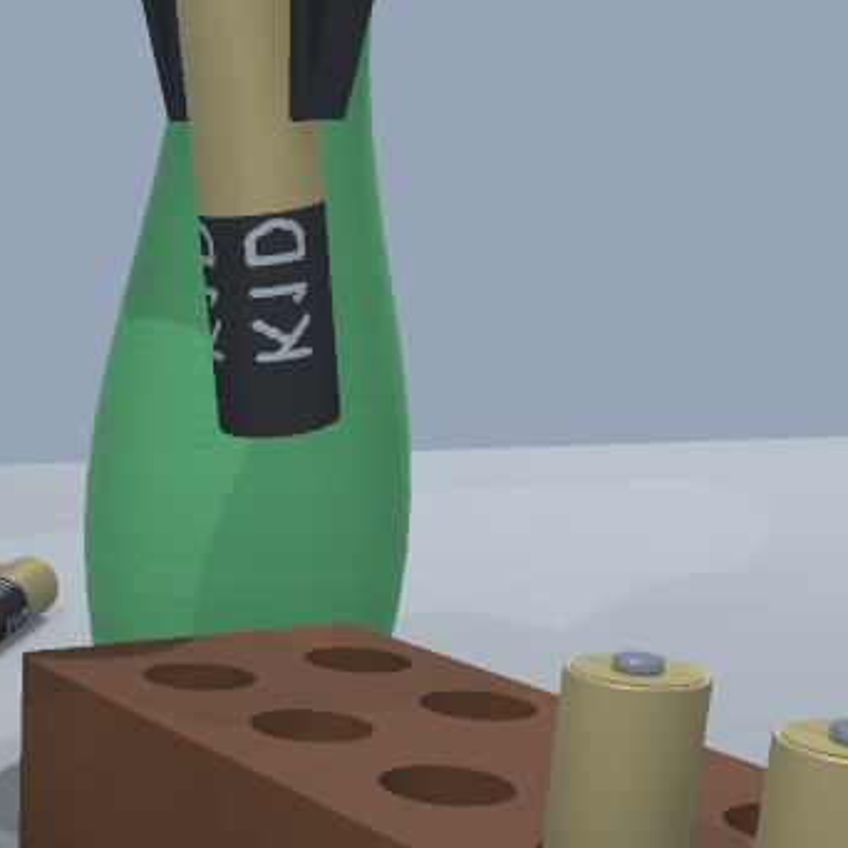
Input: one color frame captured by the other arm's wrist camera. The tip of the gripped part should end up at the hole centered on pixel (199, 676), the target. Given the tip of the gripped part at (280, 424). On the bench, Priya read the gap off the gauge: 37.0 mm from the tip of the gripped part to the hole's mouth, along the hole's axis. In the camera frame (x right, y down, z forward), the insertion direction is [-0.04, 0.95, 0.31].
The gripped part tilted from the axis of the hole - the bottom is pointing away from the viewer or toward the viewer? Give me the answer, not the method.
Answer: away

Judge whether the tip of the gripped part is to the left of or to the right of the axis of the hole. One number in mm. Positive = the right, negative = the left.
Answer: 8.4

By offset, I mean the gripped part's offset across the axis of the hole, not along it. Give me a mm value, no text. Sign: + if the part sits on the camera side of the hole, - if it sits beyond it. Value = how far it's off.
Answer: 24.6

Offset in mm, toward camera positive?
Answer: 24.6 mm

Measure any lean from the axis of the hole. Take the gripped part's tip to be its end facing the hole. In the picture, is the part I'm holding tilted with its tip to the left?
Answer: No

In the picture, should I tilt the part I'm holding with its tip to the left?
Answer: Yes
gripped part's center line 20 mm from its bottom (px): (264, 249)
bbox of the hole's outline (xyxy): [143, 662, 256, 690]
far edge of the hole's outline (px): (201, 663)
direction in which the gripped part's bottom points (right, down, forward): [0.12, 0.90, 0.42]
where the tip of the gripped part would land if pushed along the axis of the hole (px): (261, 727)
